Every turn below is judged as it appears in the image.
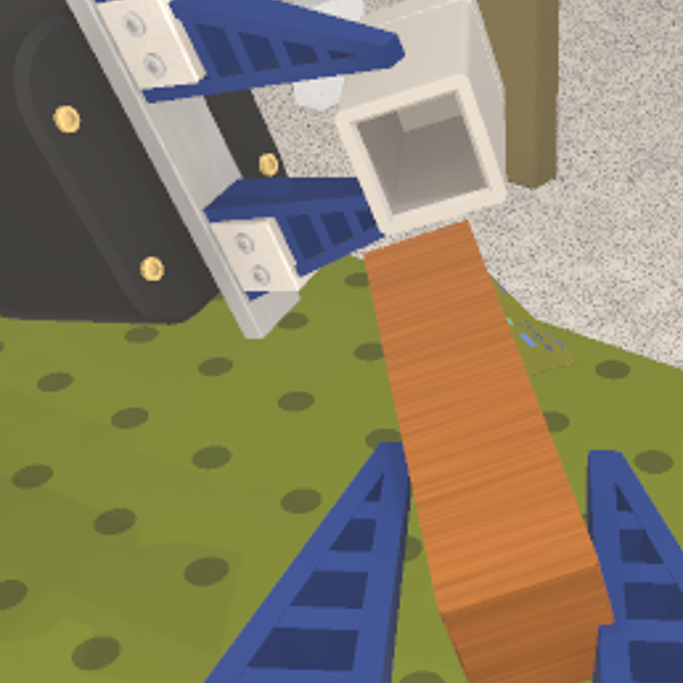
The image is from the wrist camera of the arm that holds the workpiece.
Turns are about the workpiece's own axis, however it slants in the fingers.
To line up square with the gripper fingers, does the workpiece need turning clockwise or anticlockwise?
Clockwise
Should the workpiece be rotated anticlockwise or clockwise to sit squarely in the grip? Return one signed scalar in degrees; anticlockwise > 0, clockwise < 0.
-16.3
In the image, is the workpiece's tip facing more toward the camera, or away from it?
Away
